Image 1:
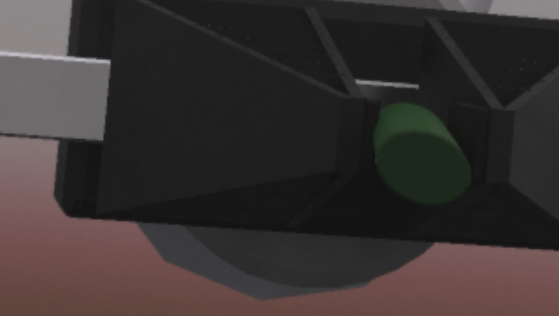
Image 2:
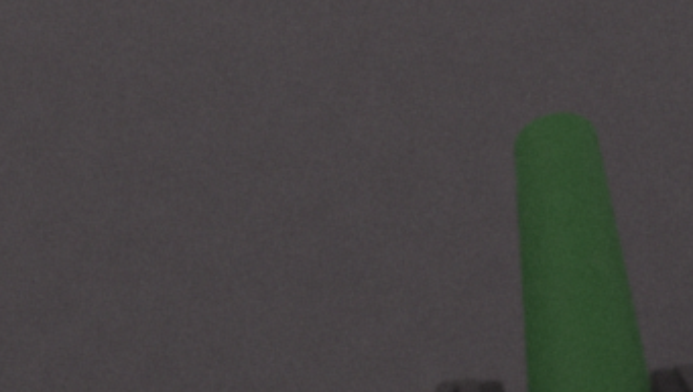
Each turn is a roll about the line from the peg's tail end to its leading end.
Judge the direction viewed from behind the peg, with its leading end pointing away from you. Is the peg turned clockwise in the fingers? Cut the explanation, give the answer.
No
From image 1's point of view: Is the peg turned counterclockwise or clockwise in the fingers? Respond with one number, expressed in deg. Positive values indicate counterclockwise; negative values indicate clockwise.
-17.3
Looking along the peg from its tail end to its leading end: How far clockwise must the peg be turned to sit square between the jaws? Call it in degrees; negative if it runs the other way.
+17.3
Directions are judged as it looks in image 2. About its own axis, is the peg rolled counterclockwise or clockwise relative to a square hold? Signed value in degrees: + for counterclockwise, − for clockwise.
+17.3
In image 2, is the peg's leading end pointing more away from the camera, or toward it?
Away
